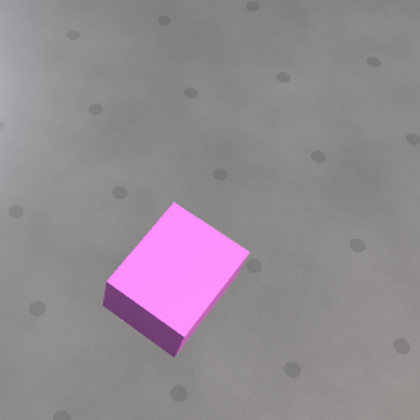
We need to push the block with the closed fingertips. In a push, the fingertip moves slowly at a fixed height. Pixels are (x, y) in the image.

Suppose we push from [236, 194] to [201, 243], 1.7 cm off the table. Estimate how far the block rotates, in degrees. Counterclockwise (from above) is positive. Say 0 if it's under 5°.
0

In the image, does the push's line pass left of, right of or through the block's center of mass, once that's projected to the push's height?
Through it

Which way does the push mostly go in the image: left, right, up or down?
down
